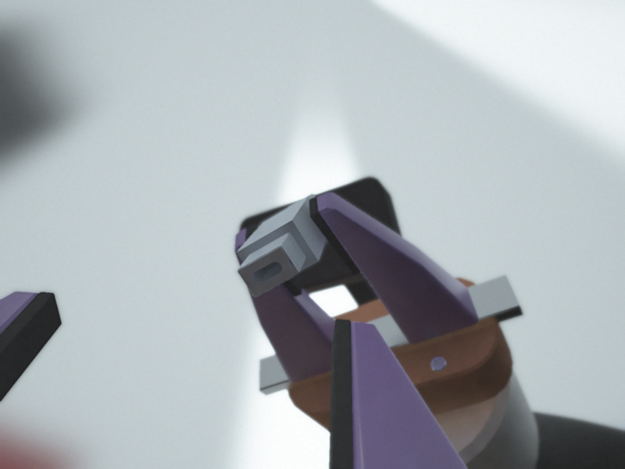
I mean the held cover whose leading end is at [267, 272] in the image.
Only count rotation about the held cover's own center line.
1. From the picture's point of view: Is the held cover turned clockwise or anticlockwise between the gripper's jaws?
anticlockwise
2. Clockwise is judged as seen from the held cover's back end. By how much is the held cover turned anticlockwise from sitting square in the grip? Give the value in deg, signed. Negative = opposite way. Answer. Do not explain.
-6
